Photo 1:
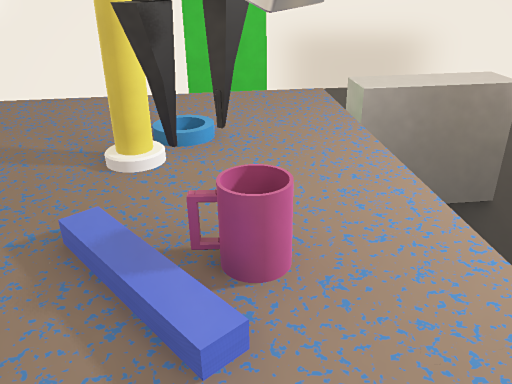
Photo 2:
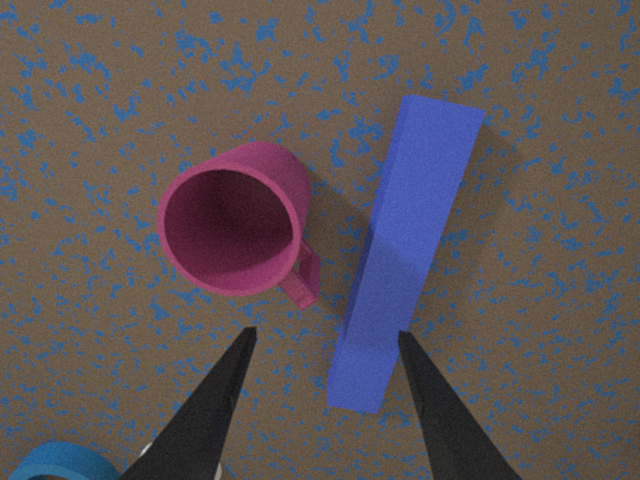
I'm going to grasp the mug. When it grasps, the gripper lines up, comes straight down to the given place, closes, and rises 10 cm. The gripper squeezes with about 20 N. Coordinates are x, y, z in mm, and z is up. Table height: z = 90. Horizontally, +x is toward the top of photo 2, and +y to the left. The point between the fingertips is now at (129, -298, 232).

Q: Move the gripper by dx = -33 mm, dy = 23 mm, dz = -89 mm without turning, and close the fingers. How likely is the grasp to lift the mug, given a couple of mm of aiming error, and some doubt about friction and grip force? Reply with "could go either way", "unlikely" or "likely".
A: could go either way
